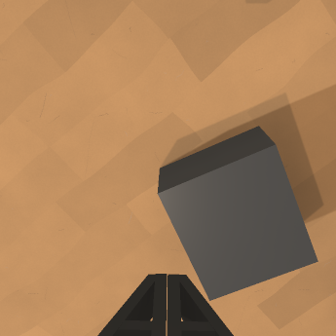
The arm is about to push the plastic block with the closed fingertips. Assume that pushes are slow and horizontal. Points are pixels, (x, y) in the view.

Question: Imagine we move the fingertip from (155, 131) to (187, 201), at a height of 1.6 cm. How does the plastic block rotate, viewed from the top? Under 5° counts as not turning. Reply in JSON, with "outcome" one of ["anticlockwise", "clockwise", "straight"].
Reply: {"outcome": "anticlockwise"}
